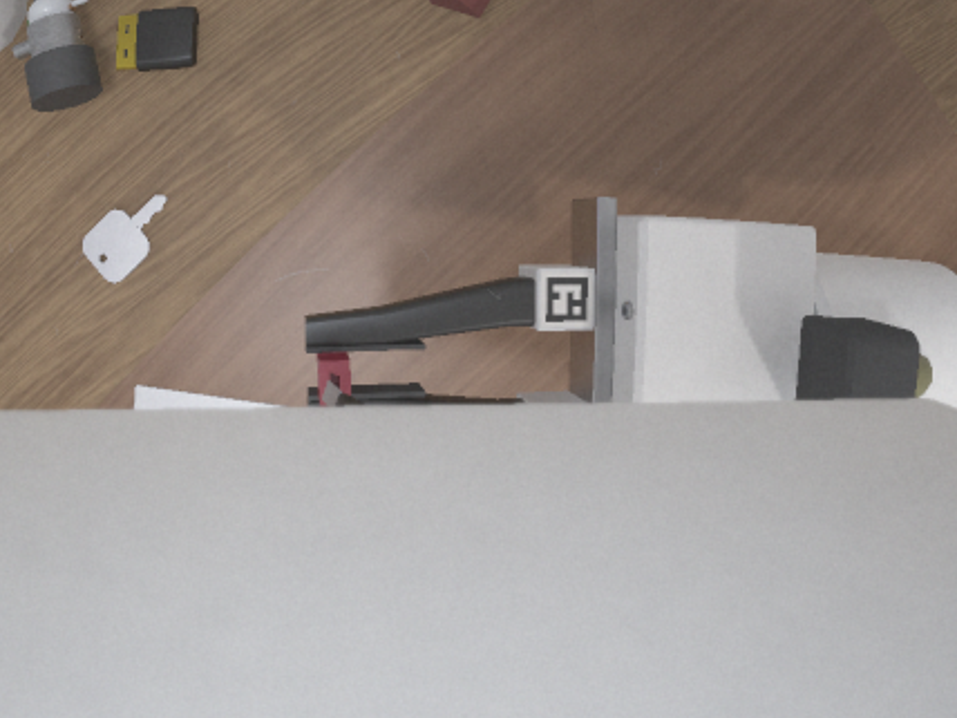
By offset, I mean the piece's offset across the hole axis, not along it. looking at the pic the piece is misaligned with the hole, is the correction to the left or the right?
to the right
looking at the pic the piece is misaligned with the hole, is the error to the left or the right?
to the left
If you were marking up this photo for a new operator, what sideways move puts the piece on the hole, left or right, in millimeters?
Right, 1.9 mm
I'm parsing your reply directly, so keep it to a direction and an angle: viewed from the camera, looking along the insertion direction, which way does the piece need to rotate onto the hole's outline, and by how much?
counterclockwise 20.8°
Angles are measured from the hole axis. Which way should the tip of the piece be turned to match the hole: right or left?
Right
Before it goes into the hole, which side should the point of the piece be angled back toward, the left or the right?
It should be angled back toward the right.
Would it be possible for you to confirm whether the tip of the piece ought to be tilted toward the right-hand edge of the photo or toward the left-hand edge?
It ought to be tilted toward the right-hand edge.
